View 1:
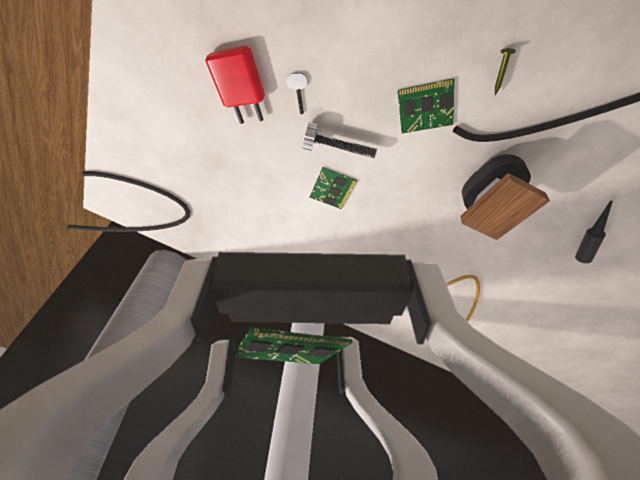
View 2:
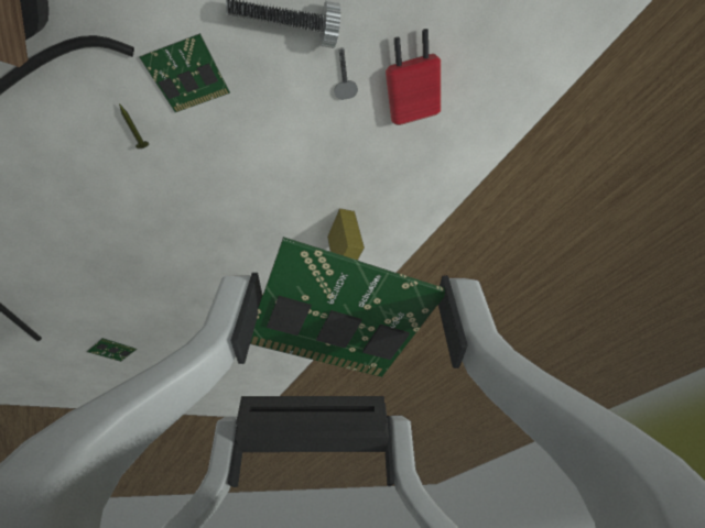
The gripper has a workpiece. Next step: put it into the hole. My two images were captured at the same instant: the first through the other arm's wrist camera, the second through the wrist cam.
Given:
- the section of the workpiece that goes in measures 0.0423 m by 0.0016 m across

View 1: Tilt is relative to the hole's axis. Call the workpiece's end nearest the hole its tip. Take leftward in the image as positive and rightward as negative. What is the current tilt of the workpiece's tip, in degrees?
-20°

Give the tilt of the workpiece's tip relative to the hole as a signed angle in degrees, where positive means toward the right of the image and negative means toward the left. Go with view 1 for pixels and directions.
+20°

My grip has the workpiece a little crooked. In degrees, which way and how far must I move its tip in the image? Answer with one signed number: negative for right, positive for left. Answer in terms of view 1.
20°

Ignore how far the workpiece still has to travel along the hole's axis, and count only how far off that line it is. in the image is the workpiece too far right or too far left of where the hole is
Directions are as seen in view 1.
too far left

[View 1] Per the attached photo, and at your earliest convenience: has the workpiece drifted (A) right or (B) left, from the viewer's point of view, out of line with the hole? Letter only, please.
B

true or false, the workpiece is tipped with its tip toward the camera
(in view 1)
true

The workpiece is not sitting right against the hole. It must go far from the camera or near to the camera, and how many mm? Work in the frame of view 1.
Near to the camera, by 2.8 mm.

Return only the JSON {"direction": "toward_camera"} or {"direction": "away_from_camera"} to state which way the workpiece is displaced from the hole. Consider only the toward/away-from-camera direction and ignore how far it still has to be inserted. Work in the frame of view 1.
{"direction": "away_from_camera"}
